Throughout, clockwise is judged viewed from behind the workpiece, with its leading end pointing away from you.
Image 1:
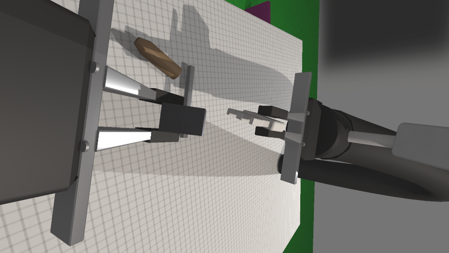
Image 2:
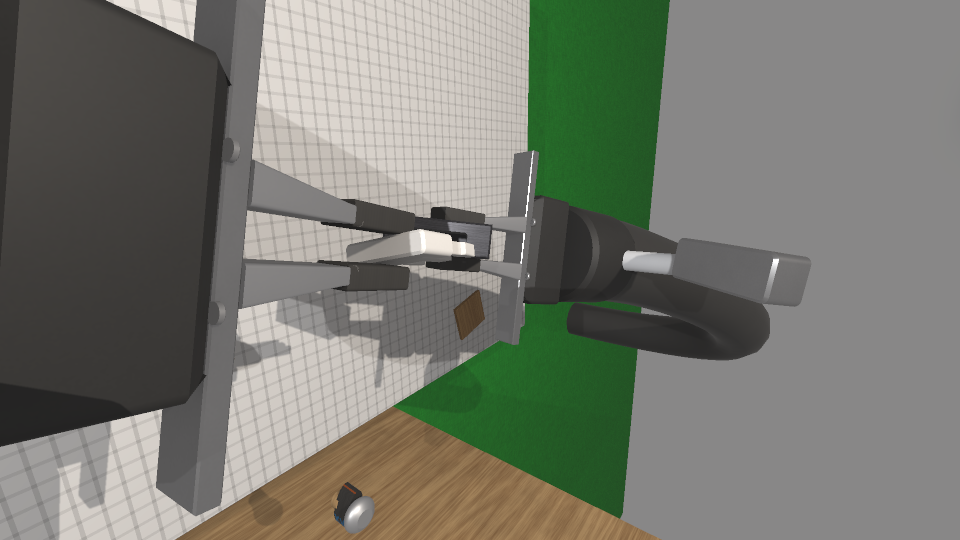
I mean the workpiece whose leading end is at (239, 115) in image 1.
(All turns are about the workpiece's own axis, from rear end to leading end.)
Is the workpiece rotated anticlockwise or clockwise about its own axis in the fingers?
anticlockwise
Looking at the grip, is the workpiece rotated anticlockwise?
yes
